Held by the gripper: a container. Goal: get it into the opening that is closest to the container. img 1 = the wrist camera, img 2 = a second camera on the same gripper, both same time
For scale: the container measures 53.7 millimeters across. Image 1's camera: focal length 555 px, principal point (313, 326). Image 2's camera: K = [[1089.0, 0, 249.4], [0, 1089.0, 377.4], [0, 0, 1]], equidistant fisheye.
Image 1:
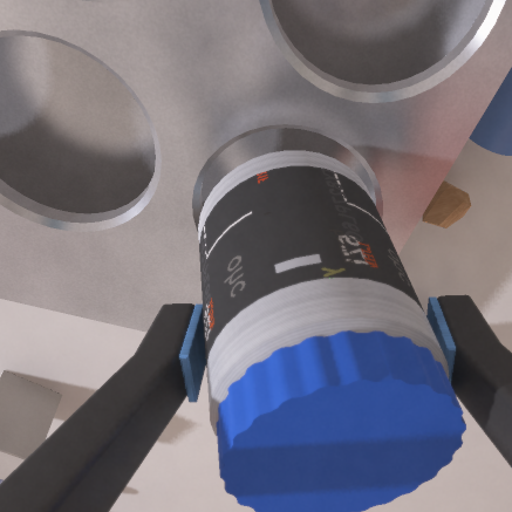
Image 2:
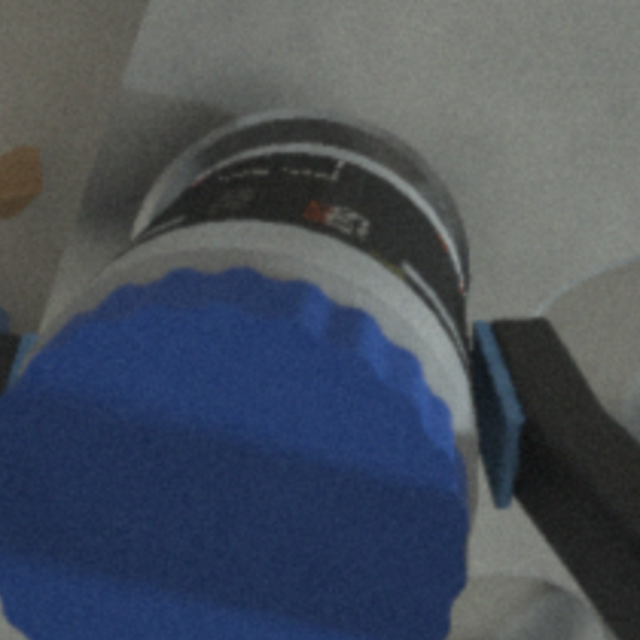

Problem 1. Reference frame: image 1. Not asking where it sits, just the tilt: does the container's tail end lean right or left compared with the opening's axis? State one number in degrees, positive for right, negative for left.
+9.3
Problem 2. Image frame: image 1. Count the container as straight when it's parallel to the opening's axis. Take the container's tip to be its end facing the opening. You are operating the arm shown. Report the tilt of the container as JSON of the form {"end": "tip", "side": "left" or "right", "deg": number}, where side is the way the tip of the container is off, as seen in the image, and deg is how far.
{"end": "tip", "side": "left", "deg": 9.3}
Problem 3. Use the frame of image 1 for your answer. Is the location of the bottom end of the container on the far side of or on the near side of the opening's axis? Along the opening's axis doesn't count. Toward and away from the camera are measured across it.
near side
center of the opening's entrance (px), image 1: (288, 215)
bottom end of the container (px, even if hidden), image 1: (287, 228)
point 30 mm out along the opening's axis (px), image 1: (286, 276)
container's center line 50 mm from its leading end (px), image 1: (317, 348)
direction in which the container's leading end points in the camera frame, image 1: [-0.18, -0.70, 0.69]
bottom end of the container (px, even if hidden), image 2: (302, 300)
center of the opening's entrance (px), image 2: (299, 279)
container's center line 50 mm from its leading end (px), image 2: (257, 421)
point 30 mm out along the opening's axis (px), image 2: (309, 339)
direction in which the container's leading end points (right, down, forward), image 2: [0.16, -0.37, 0.92]
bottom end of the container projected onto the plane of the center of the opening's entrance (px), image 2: (299, 285)
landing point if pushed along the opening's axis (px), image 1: (288, 213)
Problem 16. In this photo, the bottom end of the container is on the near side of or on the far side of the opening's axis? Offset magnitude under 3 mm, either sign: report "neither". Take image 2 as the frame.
neither
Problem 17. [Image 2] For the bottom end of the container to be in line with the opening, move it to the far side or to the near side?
near side
